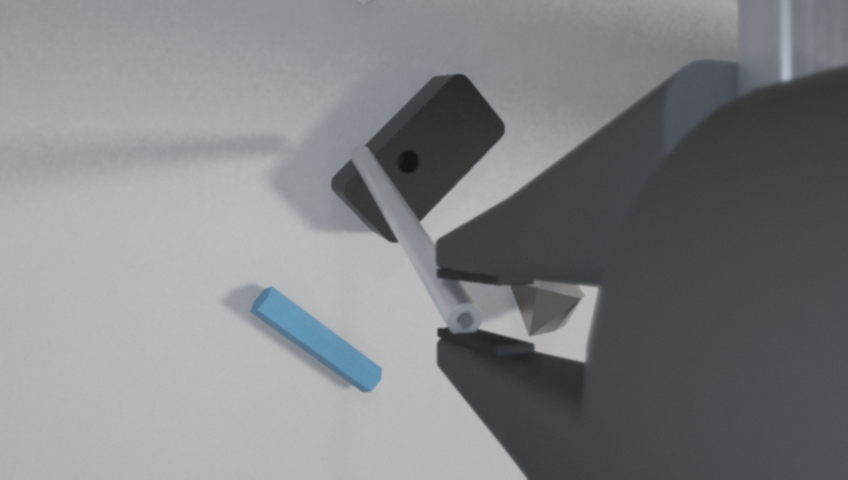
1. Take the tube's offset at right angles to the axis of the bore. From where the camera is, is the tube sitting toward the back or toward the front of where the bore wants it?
front
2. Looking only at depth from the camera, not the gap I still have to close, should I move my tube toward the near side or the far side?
Toward the far side.
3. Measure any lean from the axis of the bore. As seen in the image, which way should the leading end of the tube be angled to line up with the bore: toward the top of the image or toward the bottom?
bottom
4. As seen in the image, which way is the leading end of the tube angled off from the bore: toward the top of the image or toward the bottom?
top
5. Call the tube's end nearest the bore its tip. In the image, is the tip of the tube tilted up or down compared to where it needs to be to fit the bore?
up
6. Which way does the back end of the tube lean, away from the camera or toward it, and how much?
Toward the camera, 3 degrees.
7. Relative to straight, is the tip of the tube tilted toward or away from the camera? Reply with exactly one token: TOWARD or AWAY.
AWAY
